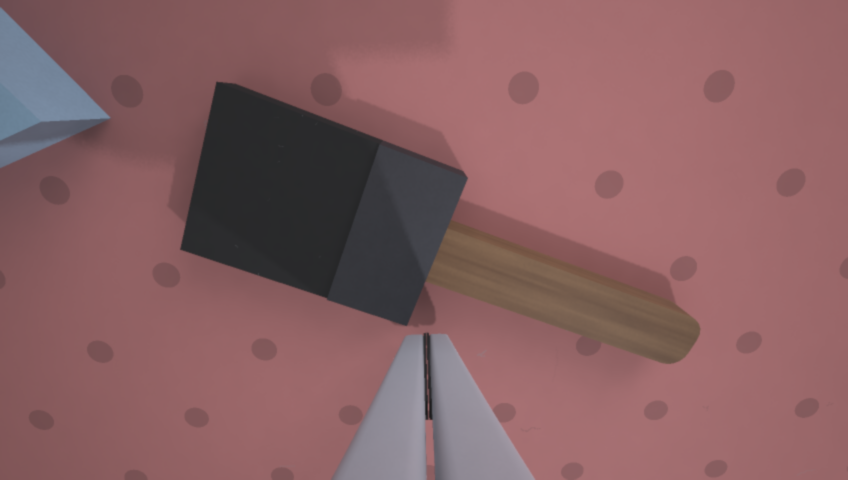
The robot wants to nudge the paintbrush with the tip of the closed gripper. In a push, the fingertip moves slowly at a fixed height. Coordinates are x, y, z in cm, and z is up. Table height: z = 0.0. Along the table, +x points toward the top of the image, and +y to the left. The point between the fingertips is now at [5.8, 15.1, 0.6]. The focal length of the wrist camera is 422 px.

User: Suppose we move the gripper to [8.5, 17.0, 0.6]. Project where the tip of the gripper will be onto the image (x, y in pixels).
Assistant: [366, 266]

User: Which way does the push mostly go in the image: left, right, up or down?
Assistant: up

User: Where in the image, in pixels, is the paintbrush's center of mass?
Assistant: [415, 241]

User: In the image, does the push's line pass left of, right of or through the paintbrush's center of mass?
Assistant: Left of it

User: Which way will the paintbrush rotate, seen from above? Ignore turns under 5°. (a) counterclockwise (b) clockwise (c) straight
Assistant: b

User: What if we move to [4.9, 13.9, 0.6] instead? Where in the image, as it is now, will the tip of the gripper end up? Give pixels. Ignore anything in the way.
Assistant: [461, 363]
